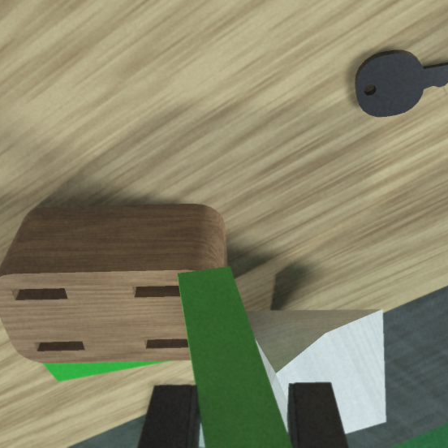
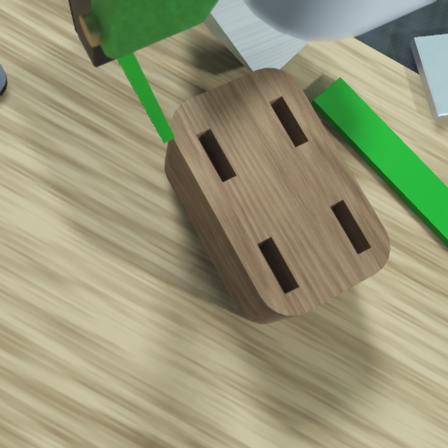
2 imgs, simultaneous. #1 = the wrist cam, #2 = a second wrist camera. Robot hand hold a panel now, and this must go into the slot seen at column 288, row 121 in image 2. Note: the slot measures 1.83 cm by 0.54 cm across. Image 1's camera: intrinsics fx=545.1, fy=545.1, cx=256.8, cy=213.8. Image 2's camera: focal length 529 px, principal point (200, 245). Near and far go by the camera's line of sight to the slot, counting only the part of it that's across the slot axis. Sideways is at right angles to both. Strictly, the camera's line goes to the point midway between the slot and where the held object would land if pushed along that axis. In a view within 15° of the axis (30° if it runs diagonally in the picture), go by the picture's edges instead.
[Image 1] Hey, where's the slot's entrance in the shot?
(169, 343)
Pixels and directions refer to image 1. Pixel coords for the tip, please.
(204, 274)
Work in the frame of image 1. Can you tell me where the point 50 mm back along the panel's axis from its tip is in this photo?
(230, 378)
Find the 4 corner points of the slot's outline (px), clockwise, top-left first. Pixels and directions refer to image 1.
(143, 339), (192, 338), (194, 347), (145, 348)
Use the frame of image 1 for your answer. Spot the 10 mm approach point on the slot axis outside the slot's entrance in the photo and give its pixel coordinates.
(166, 366)
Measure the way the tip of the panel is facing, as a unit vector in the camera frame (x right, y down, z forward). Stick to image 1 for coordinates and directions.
[-0.21, -0.40, 0.89]
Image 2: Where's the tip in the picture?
(158, 120)
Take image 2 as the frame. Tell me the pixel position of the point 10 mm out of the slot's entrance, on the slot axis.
(297, 107)
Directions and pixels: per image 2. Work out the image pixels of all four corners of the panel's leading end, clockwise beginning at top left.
(141, 103), (152, 97), (175, 137), (164, 144)
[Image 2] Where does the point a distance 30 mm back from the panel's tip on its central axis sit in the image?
(128, 64)
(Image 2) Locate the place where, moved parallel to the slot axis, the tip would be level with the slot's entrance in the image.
(157, 128)
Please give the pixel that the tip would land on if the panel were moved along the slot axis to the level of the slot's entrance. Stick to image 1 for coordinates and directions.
(205, 262)
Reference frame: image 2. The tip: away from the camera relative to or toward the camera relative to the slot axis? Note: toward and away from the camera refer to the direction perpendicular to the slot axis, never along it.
Toward
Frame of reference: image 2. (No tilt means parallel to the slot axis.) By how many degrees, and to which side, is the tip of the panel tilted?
18° to the right
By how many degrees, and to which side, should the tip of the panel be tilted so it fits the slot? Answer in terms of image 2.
18° to the left
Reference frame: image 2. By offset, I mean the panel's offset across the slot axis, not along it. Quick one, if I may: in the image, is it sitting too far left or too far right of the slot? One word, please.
left
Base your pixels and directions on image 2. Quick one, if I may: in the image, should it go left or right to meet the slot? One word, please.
right
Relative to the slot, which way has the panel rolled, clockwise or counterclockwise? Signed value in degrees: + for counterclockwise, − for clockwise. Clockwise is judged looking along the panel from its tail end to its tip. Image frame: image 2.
-1
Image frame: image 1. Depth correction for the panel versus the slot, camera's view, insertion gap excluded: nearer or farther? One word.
farther
